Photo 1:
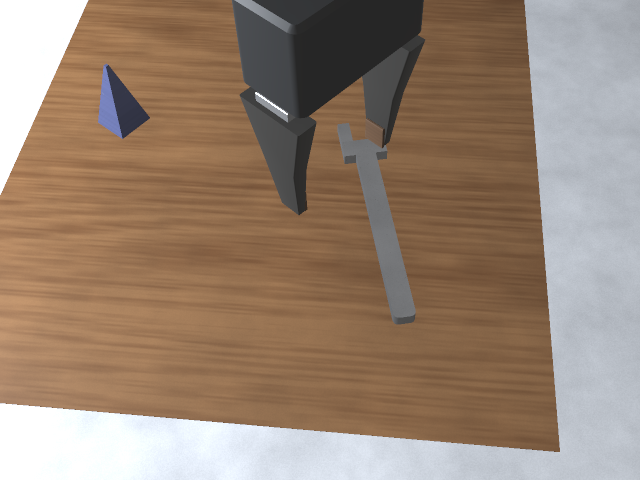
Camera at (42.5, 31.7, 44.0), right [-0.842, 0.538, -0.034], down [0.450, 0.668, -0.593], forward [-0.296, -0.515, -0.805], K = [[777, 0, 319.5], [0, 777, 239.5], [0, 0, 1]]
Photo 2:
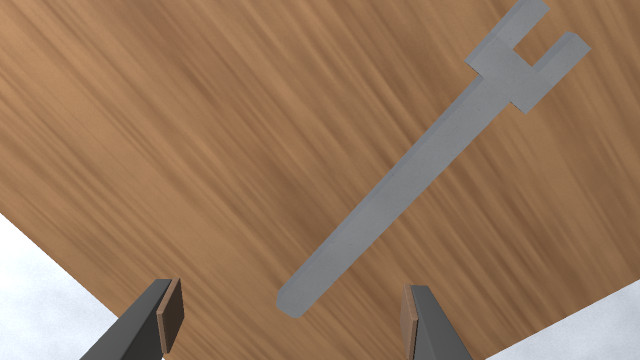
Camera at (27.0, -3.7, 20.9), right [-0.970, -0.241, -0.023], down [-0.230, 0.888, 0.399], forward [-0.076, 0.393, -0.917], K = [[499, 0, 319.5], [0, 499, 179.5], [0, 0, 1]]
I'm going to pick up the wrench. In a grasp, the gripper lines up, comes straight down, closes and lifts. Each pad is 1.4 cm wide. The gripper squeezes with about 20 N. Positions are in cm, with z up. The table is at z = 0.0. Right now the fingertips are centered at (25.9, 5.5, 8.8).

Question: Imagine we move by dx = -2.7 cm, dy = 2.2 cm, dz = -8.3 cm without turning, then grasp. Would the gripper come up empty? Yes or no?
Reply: No

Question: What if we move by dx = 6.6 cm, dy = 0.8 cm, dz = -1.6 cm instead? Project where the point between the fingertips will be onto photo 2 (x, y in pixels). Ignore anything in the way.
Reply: (91, 244)

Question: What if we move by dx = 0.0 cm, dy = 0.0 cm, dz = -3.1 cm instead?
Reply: (298, 245)

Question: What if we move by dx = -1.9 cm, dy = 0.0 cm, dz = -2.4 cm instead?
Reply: (351, 268)

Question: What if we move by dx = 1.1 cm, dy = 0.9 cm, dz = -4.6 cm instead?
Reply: (266, 237)

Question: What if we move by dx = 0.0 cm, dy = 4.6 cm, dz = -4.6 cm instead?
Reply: (275, 319)

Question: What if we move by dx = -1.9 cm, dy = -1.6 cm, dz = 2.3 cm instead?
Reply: (376, 323)

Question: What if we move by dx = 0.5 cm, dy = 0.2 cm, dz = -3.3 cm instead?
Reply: (283, 245)
